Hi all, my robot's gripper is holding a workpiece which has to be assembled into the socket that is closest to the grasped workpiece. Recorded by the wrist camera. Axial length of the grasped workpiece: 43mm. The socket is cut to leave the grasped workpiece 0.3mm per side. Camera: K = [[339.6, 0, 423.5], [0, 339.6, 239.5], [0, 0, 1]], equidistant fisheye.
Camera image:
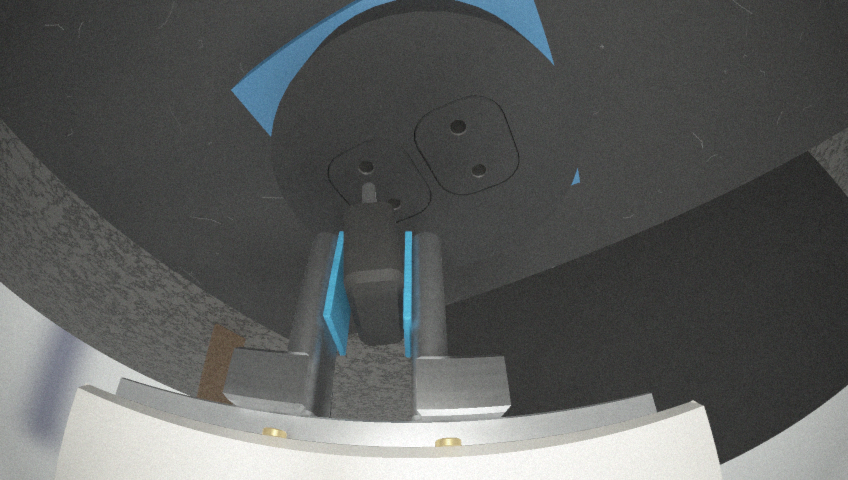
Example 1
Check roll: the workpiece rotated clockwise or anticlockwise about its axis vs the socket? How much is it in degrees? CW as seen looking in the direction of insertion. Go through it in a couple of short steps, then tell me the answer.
Across its tip, its midline runs from (364, 209) to (377, 208)
Matched to the socket, that would run from (365, 211) to (376, 206)
So it's rolled about 27° clockwise
=> 27° clockwise
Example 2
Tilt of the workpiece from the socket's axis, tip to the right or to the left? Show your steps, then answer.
Tip at (370, 208)
30 mm back along its center line: (375, 278)
If it were straight, that would be at (364, 281)
The difference has a component of 11.1 px to the right
At about 3.5 px/mm, that's 11.1 / 3.5 = 3.2 mm
Its back end leans asin(3.2 / 30) = 6° that way, so its tip points to the left
=> Left
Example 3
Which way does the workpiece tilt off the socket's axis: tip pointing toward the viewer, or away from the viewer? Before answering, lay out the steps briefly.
If it were straight, the workpiece would be seen about 43° from end-on
It's seen about 41° from end-on
Its back end leans 43 - 41 = 2° toward the viewer, so its tip points away from the viewer
=> Away
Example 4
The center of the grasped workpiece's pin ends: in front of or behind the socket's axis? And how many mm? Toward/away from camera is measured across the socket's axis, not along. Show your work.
Tip at (370, 208), socket at (380, 186)
Gap along the axis ≈ 7.2 mm
Pushed straight in, it lands at (372, 195)
Its miss has a component of 9.2 px away from the viewer
Scale that way ≈ 2.14 px/mm
Offset = 9.2 / 2.14 = 4.3 mm
=> 4.3 mm behind
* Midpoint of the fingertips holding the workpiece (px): (378, 256)
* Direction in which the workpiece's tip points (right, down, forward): [-0.15, -0.72, 0.68]
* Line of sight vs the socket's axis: 40°
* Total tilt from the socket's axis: 7°
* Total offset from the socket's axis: 5.0 mm
